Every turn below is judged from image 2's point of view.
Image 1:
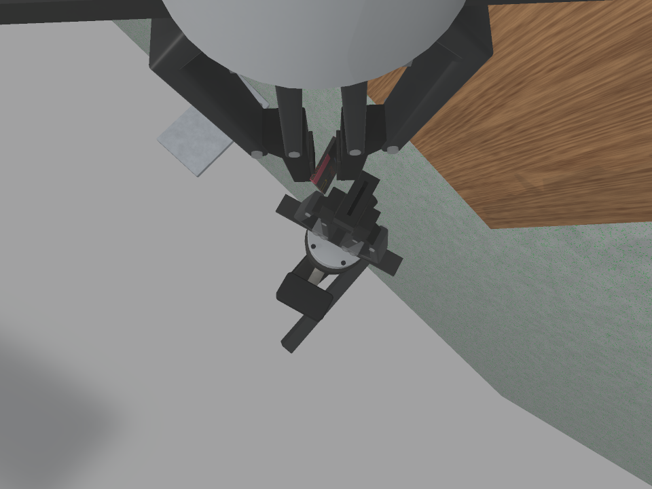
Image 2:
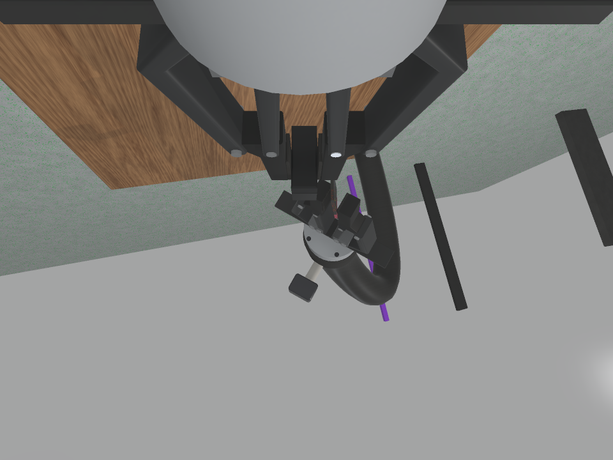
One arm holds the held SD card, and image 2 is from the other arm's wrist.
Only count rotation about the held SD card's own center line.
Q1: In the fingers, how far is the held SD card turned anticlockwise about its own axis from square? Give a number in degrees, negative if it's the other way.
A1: 31

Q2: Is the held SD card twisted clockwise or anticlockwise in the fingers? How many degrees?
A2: 31° anticlockwise
